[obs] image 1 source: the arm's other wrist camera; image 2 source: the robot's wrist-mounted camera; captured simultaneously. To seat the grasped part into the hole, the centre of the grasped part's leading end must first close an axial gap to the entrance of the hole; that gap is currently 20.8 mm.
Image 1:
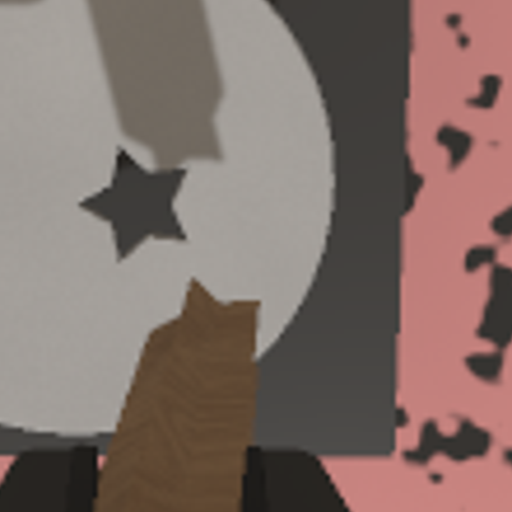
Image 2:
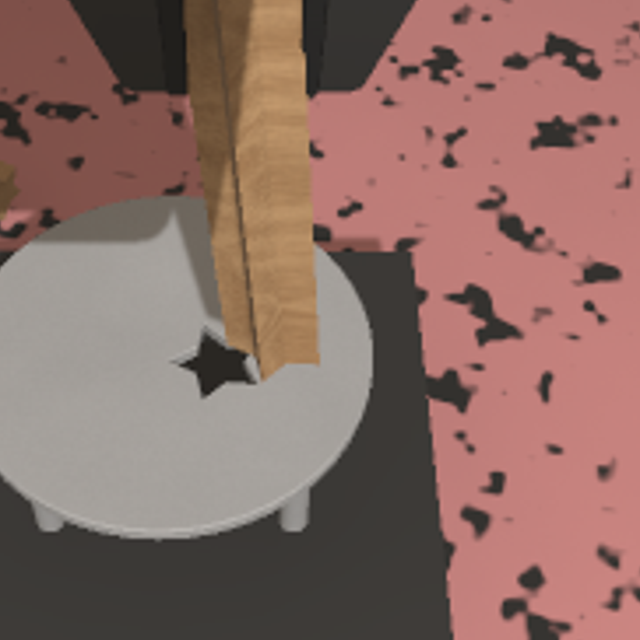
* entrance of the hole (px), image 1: (138, 204)
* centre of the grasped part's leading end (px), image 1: (209, 333)
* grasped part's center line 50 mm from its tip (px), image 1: (179, 481)
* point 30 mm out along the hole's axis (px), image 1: (132, 252)
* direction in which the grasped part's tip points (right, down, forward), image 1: [0.09, -0.23, 0.97]
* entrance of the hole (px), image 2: (218, 359)
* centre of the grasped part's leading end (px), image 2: (277, 342)
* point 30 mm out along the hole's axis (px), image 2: (214, 238)
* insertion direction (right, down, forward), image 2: [0.00, 0.60, 0.80]
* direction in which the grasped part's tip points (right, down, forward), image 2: [0.08, 0.59, 0.80]
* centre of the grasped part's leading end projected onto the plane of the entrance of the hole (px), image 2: (274, 420)
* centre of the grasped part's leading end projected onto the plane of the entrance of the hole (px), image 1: (206, 292)

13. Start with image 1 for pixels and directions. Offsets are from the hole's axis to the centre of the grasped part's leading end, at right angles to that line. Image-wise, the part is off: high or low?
Low

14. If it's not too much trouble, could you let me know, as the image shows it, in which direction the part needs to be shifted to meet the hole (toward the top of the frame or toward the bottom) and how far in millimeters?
Toward the top of the frame, 11.5 mm
